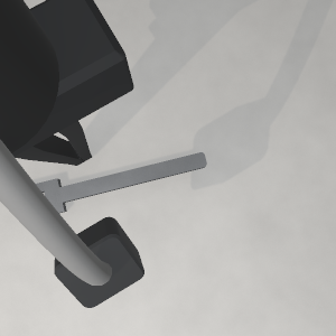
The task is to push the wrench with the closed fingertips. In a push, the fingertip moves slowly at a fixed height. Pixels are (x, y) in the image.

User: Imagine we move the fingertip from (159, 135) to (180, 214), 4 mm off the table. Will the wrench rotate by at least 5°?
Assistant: Yes.
